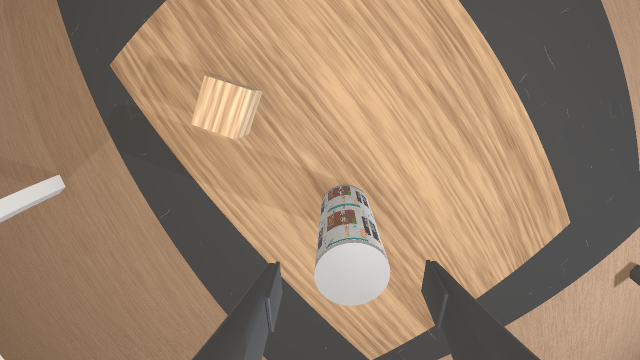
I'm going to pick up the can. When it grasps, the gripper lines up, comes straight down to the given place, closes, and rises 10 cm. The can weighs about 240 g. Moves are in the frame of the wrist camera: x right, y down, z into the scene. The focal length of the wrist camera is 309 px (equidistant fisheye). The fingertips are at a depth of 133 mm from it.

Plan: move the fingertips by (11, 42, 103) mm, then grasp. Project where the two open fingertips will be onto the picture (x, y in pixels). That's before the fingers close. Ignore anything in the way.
(312, 287) and (392, 286)

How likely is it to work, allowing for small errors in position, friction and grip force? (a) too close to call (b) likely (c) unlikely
c

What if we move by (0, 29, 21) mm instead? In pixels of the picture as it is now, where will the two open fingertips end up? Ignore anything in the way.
(287, 314) and (407, 313)
